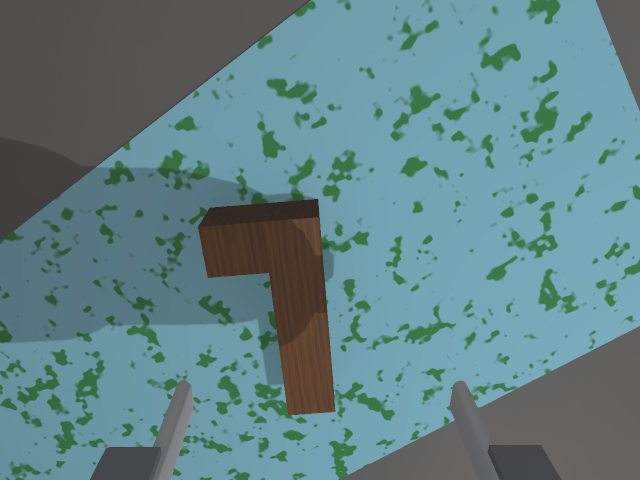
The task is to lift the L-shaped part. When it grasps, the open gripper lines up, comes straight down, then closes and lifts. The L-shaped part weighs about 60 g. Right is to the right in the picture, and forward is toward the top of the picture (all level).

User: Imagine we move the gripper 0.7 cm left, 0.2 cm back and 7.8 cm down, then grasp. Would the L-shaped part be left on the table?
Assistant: Yes.

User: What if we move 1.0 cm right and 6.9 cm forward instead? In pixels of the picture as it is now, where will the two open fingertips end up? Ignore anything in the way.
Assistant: (202, 206) and (511, 209)

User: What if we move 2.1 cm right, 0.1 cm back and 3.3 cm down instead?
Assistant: (263, 343) and (479, 343)
